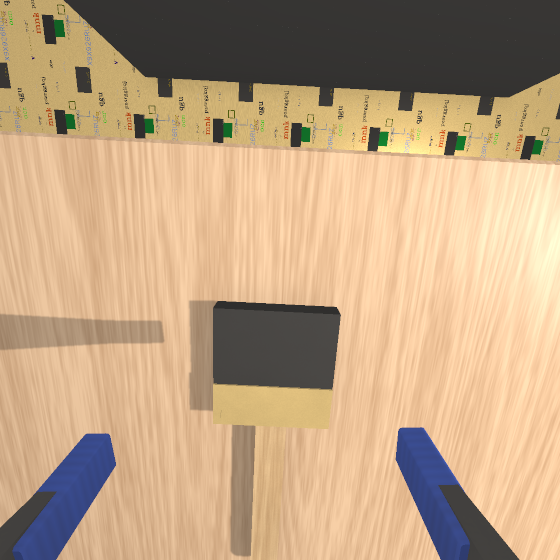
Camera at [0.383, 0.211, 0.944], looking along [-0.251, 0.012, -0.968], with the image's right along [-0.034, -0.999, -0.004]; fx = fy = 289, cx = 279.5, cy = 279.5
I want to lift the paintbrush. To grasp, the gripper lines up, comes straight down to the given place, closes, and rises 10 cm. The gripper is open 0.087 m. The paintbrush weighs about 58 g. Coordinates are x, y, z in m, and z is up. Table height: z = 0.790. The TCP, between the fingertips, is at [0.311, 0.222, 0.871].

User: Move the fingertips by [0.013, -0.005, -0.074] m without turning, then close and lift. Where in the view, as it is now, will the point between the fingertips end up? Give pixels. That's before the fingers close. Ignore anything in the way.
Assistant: [273, 317]

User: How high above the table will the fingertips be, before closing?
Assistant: 0.007 m

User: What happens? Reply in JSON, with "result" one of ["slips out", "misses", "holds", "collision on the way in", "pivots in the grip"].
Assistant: {"result": "holds"}
